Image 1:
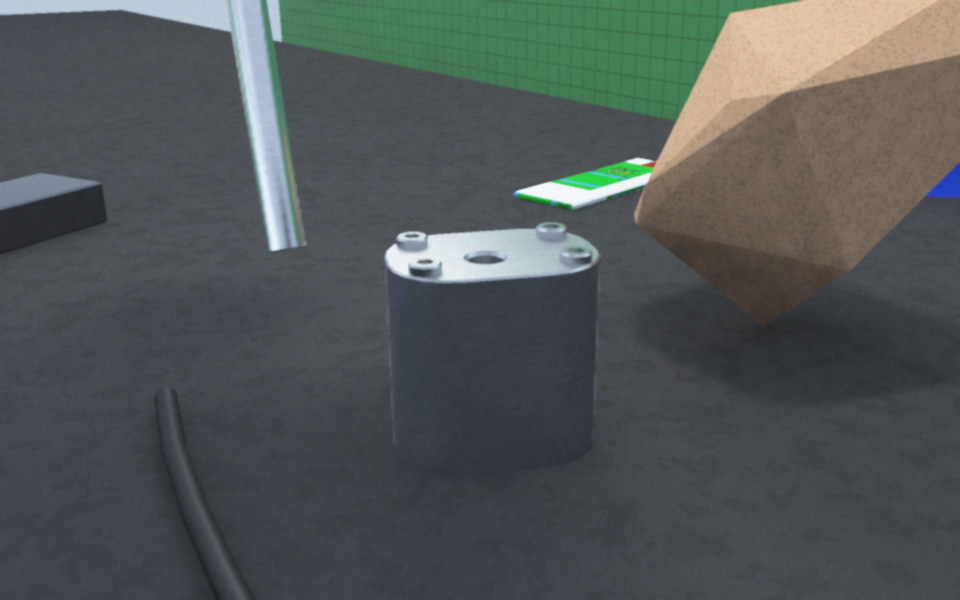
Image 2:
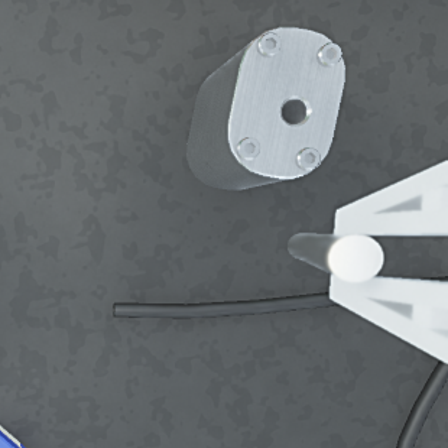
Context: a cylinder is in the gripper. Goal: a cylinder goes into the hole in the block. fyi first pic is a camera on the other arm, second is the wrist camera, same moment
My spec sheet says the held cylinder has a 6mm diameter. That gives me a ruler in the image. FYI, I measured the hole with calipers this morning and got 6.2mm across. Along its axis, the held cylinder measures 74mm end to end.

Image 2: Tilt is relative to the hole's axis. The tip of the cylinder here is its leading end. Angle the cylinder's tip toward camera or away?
toward
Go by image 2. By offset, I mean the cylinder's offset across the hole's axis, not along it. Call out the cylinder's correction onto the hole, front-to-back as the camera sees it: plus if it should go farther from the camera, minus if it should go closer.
+7.1 mm
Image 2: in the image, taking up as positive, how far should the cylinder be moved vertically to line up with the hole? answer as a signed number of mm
+31.8 mm
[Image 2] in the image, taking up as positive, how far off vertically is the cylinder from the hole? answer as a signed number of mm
-31.8 mm
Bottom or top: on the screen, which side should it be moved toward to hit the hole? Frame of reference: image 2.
top
